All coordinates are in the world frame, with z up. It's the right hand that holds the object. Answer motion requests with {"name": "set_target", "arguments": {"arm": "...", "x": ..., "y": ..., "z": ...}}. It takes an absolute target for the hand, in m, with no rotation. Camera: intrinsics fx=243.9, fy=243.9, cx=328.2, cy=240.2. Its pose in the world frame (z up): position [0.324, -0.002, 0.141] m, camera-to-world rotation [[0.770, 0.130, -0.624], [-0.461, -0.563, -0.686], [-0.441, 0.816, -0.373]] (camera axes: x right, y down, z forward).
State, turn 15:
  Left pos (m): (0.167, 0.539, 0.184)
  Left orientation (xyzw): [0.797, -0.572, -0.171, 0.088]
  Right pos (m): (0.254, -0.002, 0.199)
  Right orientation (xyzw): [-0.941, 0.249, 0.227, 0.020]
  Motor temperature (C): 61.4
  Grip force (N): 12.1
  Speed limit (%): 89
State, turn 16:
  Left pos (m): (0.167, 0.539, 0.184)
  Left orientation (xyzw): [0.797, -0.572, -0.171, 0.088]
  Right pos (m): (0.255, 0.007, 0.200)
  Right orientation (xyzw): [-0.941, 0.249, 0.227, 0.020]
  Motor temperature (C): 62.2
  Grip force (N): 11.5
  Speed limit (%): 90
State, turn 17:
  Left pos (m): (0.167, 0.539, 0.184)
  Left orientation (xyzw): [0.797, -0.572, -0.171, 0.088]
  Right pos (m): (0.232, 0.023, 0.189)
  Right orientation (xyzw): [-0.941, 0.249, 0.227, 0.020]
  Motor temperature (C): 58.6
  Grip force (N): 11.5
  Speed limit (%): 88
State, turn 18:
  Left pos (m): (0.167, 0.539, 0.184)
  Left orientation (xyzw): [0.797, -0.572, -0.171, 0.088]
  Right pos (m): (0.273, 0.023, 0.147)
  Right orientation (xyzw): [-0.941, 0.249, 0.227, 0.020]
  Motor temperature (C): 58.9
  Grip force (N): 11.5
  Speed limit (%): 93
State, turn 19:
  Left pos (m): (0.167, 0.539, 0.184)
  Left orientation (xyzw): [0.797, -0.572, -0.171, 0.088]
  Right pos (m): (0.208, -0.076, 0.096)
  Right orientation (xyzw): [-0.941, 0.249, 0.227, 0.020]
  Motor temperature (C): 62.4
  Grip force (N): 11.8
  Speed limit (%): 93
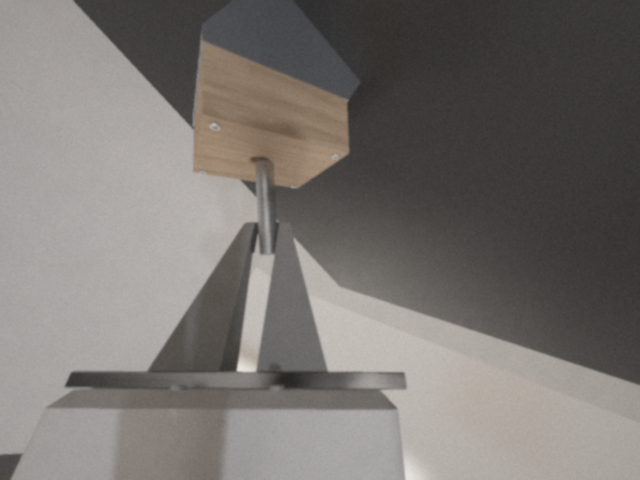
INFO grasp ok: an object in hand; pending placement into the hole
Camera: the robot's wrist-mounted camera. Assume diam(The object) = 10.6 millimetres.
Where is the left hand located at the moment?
(0.167, 0.539, 0.184)
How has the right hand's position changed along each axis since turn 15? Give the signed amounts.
(-0.046, -0.074, -0.103)
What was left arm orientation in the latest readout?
[0.797, -0.572, -0.171, 0.088]
